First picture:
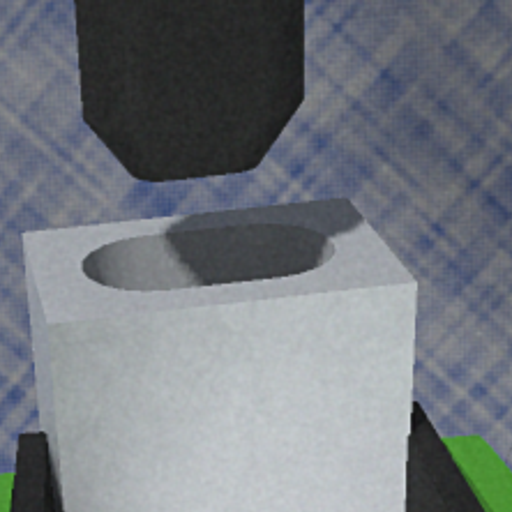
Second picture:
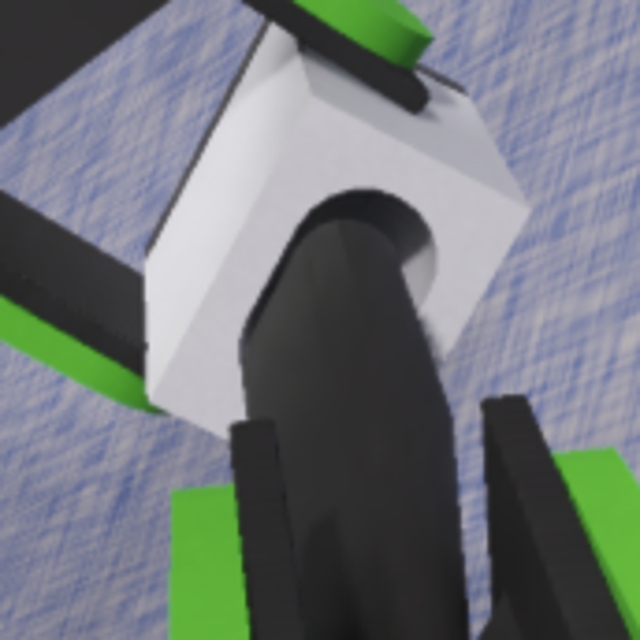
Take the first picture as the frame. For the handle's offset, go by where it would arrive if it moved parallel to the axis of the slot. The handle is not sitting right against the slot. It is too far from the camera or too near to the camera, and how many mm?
Too near to the camera, by 3.2 mm.
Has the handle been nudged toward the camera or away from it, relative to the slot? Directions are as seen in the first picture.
Toward it
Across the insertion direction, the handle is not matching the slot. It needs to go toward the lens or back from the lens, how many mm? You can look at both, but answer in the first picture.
Back from the lens, 3.2 mm.
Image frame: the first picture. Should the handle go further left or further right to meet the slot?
right
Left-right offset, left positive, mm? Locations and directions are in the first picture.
0.7 mm
